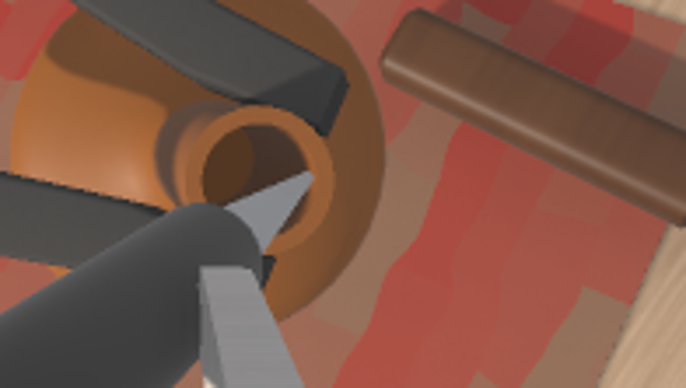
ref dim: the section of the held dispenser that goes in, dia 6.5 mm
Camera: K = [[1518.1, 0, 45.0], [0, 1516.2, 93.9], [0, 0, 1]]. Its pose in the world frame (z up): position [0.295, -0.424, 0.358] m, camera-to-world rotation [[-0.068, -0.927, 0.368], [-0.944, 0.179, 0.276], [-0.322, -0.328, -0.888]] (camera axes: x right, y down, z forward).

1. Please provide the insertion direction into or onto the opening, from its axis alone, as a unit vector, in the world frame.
[0.37, 0.28, -0.88]
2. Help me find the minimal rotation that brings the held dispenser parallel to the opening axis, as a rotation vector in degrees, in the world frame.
[17, 0, 7]
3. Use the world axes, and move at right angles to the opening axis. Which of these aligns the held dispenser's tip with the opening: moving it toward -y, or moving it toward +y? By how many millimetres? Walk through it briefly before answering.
Move to the right ≈ -3.8 mm, along [-0.07, -0.94, -0.32]
Move toward the bottom of the picture ≈ 1.0 mm, along [-0.92, 0.18, -0.33]
y: -3.8 × -0.94 + 1.0 × 0.18 = 3.8 mm
Answer: 3.8 mm +y
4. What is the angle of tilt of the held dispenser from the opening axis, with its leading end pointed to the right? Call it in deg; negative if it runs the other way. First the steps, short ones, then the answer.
Leading end at (307, 177)
50 mm back along its center line: (212, 255)
If it were straight, that would be at (421, 217)
The difference has a component of 202.8 px to the left
At about 12.91 px/mm, that's 202.8 / 12.91 = 15.7 mm
Its tail end leans asin(15.7 / 50) = 18° that way, so its leading end points to the right
Answer: 18
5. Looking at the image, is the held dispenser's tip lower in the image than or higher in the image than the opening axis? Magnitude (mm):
1.0 mm higher
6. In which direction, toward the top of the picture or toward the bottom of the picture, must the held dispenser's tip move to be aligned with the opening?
down
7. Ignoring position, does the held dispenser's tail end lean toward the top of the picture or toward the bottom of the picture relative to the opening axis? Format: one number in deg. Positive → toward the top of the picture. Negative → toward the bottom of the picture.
-4
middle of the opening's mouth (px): (259, 180)
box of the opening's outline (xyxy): [201, 123, 316, 238]
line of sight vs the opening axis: 9°
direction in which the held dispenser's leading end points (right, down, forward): [0.31, -0.07, 0.95]
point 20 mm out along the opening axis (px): (287, 193)
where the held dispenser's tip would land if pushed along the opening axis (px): (291, 172)
